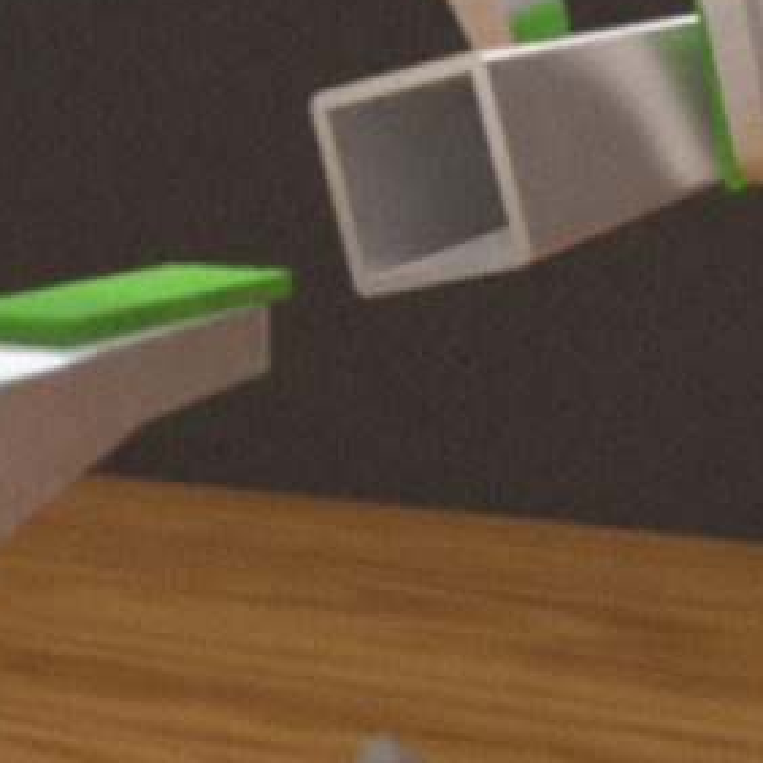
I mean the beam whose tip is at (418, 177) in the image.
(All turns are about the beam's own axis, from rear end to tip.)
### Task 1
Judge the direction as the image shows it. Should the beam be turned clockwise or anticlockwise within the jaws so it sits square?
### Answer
Clockwise

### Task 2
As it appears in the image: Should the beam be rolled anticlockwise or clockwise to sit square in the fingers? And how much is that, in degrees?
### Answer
8° clockwise

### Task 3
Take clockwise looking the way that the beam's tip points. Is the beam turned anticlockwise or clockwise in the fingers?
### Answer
Clockwise
